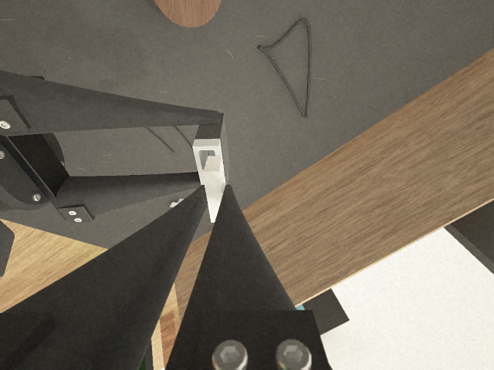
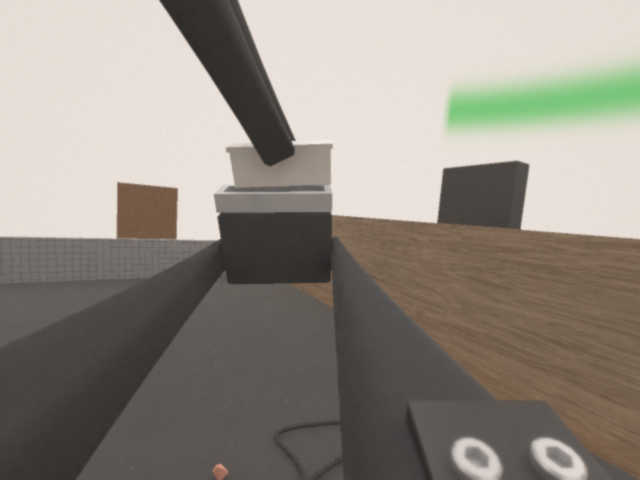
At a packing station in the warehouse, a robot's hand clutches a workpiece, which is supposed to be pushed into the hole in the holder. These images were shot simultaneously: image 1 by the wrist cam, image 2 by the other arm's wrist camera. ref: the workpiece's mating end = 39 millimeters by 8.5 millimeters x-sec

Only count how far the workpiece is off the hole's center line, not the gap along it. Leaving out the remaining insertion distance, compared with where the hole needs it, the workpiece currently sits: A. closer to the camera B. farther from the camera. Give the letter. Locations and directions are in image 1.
B
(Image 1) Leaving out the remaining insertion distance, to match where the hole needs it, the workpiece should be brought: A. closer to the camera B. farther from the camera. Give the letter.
A
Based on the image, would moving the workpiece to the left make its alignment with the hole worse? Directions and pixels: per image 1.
No
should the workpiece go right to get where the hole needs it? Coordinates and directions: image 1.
no
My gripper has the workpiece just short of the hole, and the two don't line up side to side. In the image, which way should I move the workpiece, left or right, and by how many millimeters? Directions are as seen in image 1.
Left, 4.7 mm
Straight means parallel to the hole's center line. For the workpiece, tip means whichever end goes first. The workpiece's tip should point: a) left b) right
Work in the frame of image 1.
a
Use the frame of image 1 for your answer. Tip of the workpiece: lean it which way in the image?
Left
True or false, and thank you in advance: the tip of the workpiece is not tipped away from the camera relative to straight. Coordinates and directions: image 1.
False
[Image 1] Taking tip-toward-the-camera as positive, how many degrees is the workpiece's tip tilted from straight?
-2 degrees
